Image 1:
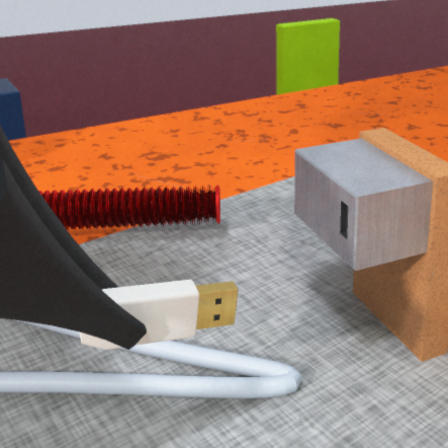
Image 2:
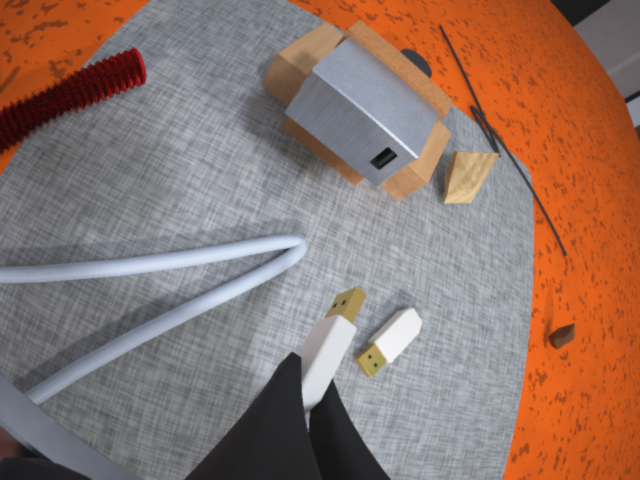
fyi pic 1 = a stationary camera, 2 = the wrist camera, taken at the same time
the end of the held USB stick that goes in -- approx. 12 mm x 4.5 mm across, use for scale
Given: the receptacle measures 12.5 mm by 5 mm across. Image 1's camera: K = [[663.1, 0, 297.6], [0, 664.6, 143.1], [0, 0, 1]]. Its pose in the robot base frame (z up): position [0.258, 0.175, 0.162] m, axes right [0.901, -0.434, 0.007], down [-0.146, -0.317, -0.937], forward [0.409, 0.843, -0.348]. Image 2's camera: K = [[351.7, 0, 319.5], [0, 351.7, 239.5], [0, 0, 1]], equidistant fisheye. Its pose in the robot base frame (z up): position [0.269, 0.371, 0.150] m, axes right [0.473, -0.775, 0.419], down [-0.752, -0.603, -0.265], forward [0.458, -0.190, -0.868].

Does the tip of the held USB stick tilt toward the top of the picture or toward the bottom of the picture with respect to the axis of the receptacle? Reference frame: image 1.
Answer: down
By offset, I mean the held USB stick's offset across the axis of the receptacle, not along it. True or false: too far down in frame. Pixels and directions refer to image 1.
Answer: True
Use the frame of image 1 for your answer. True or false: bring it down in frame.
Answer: False
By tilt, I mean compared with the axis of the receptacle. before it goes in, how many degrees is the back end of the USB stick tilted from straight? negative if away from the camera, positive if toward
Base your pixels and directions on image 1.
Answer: +2°
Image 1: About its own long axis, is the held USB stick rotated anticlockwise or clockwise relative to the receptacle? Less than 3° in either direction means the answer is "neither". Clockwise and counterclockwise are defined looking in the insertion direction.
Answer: neither
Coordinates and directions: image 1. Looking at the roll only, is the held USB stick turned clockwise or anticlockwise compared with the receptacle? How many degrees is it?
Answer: clockwise, 1°
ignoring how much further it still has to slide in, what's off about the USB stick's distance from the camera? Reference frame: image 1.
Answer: it's too close
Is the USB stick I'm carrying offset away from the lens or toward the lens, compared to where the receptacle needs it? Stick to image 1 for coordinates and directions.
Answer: It's offset toward the lens.
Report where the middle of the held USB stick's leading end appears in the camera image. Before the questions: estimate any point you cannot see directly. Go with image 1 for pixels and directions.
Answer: (234, 302)
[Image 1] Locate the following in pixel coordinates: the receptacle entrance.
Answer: (344, 220)
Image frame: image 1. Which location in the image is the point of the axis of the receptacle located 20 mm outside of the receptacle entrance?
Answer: (290, 232)
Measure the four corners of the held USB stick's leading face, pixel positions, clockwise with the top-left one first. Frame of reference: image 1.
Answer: (233, 280), (238, 288), (234, 324), (229, 316)
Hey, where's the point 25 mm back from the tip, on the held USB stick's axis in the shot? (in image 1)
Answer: (147, 313)
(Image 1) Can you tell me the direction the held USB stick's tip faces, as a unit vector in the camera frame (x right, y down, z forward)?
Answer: [0.91, -0.02, 0.42]
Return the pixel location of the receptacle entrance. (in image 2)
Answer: (383, 158)
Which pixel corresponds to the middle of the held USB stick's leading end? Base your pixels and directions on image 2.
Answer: (351, 294)
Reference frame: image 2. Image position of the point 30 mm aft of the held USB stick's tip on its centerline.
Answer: (309, 373)
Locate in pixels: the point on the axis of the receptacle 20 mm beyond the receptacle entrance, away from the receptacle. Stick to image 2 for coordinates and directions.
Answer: (360, 196)
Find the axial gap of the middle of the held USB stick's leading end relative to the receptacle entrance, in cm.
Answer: 4.57 cm
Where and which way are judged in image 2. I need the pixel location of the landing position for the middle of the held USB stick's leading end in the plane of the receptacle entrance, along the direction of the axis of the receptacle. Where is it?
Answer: (401, 197)
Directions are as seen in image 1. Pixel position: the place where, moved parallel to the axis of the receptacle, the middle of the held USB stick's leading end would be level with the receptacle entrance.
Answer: (369, 267)
